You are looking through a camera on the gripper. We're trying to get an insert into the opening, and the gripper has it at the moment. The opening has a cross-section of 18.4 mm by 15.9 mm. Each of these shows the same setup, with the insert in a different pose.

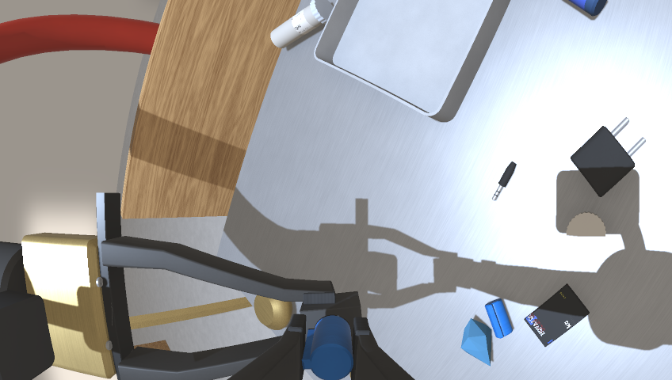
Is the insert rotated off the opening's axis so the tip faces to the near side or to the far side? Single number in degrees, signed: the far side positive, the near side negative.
0

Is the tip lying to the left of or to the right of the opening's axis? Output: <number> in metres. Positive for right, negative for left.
0.0000

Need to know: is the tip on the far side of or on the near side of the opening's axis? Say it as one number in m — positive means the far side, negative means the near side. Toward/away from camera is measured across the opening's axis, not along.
-0.0002

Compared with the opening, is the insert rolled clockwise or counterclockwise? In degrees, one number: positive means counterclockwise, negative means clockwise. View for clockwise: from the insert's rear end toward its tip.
0

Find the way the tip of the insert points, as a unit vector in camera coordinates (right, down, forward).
[0.01, 0.01, 1.00]

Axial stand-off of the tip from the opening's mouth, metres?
0.0002 m

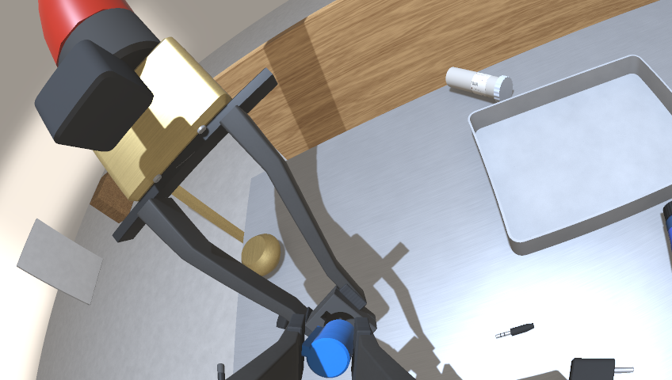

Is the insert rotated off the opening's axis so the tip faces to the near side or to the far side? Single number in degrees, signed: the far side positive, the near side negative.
3

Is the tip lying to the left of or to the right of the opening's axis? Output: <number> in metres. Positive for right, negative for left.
0.0001

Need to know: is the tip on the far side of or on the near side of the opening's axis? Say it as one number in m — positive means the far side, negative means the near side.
-0.0001

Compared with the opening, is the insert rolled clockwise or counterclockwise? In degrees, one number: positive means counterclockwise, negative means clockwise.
26

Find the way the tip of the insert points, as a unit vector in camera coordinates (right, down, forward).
[0.15, 0.14, 0.98]

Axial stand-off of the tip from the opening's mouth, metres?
0.0110 m

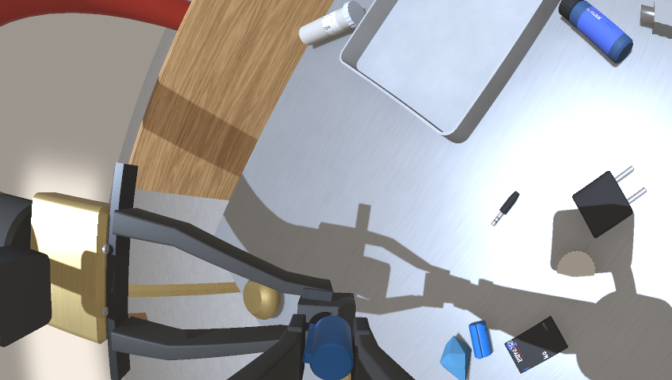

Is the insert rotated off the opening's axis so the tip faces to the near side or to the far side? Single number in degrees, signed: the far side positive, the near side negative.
0

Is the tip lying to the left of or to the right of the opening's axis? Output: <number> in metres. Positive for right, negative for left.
0.0031

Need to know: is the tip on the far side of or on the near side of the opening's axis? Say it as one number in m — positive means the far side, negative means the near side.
-0.0017

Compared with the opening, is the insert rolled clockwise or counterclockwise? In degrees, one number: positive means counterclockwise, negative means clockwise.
-9

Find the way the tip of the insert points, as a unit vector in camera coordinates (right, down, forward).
[0.00, 0.01, 1.00]

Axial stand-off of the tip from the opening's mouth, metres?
0.0077 m

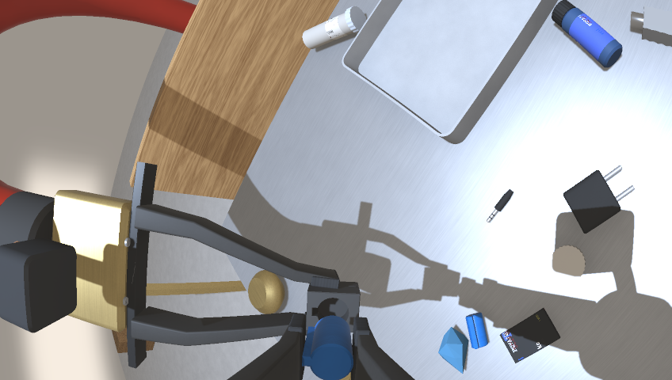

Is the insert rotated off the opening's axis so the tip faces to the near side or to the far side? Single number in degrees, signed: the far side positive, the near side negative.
0

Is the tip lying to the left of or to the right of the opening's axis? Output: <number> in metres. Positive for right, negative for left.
0.0000

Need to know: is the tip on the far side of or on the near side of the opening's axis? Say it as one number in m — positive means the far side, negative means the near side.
0.0000

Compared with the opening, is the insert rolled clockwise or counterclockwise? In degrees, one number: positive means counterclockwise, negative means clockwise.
0

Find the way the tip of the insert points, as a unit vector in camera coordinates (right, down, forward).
[0.00, 0.01, 1.00]

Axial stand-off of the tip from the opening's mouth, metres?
0.0241 m

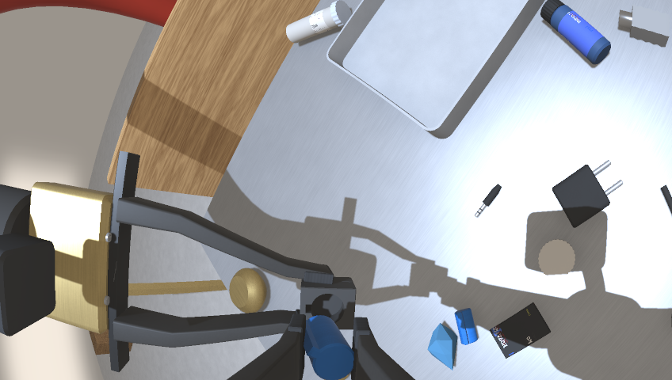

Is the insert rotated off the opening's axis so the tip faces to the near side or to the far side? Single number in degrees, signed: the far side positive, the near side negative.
-1

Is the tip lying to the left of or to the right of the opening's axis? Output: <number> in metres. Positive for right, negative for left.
-0.0048

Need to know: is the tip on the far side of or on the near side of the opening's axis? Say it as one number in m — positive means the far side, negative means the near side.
0.0036

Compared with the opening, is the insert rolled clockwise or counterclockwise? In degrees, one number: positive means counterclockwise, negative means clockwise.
-30

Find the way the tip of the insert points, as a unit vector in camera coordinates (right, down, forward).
[-0.23, 0.00, 0.97]

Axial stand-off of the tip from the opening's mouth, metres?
0.0171 m
